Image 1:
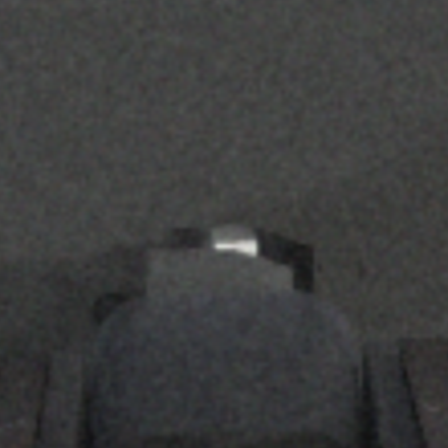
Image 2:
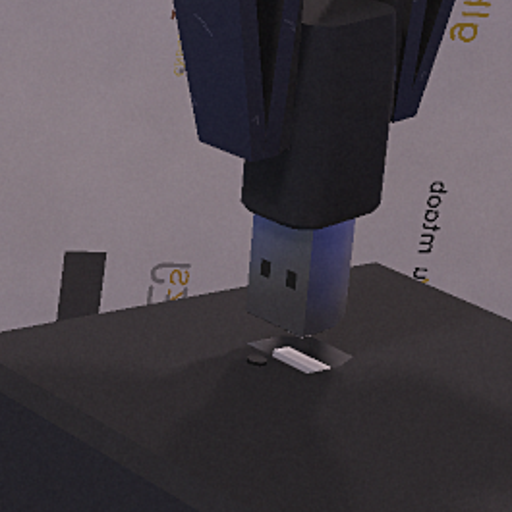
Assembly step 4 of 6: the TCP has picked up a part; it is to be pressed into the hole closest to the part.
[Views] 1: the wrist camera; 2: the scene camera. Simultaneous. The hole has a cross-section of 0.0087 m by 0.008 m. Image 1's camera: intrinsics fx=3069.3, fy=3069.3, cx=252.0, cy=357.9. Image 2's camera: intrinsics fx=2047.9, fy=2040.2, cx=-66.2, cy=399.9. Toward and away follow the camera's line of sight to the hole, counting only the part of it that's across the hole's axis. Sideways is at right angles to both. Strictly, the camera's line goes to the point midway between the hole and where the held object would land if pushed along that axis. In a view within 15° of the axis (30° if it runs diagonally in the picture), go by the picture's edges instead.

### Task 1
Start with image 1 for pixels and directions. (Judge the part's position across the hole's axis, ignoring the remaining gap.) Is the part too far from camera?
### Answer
No

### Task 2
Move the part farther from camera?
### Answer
Yes

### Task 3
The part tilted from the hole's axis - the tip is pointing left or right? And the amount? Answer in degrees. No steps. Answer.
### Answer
5 degrees right

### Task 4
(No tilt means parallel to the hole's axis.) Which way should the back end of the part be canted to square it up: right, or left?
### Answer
It should be canted right.

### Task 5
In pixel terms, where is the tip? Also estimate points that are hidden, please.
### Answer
(222, 321)

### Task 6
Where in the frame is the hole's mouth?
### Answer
(239, 305)

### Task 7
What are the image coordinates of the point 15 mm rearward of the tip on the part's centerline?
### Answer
(225, 410)

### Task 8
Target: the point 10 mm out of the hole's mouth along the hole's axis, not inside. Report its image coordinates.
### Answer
(262, 359)

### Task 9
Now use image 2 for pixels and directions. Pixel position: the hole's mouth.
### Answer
(304, 352)

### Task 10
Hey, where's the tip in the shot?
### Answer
(299, 317)

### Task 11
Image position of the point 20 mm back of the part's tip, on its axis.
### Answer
(317, 129)

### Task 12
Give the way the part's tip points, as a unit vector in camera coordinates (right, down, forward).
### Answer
[-0.01, 0.89, 0.45]

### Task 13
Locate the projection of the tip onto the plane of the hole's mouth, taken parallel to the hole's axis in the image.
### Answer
(293, 353)

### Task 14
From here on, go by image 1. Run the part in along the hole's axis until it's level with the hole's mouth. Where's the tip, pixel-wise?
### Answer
(214, 301)

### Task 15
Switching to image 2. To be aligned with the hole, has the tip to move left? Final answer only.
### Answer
no

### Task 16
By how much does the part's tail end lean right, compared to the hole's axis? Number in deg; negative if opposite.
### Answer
-4

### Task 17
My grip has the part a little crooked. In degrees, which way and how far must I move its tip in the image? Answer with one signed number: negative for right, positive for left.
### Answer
4°
